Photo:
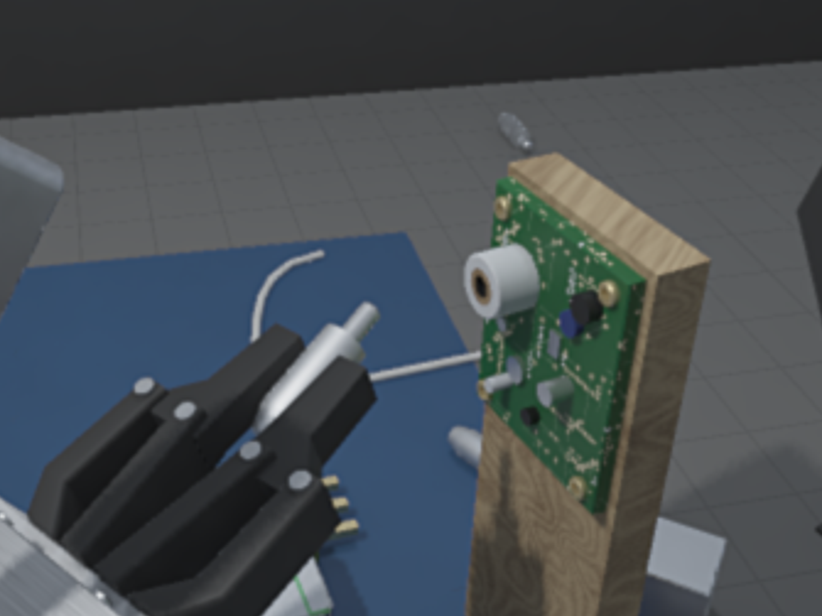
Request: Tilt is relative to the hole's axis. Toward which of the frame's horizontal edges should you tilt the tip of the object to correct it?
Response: Toward the bottom edge

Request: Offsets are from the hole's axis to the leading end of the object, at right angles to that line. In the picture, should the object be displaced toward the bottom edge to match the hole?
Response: Yes

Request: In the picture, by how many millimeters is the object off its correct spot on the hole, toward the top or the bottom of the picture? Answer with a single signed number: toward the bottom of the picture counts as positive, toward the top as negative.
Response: -1.6 mm

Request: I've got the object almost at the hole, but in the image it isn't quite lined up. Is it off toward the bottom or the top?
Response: top
